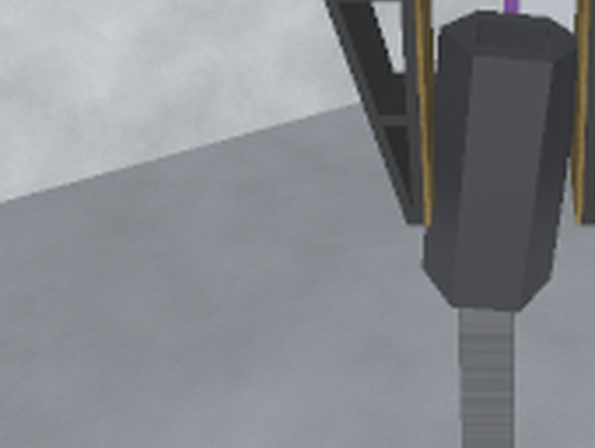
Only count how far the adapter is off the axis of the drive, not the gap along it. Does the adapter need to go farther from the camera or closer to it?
Farther from the camera, by 7.2 mm.
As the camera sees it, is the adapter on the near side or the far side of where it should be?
the near side
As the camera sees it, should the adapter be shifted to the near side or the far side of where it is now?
the far side
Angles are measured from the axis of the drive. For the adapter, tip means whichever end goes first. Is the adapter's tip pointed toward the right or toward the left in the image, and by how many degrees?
Toward the left, 6°
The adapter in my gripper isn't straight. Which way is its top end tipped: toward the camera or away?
Toward the camera.
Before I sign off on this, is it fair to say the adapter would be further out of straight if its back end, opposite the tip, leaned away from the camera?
No
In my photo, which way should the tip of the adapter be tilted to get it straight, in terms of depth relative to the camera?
Toward the camera
